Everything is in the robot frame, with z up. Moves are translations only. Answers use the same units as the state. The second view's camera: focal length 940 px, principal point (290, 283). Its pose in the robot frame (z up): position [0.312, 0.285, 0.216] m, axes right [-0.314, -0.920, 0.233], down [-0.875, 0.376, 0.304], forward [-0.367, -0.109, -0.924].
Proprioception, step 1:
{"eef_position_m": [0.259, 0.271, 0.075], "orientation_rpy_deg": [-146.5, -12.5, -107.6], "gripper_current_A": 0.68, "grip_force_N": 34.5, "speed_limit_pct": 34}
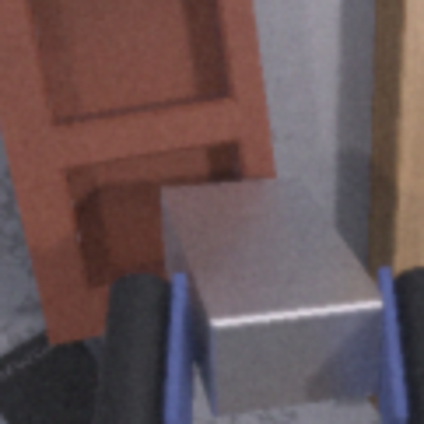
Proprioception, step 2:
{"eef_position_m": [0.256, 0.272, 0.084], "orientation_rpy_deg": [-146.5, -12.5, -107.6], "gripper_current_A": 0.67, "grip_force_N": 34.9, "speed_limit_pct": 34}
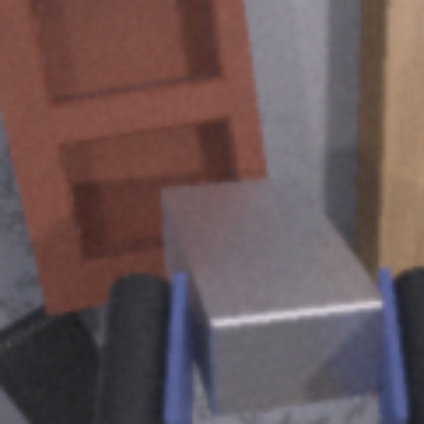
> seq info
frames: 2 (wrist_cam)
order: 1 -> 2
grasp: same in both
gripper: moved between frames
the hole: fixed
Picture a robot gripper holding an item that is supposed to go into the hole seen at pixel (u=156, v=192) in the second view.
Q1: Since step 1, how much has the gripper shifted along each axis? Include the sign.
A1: [-0.003, 0.001, 0.009]
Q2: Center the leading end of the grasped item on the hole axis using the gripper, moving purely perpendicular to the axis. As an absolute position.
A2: [0.262, 0.283, 0.084]
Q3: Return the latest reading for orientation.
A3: [-146.5, -12.5, -107.6]
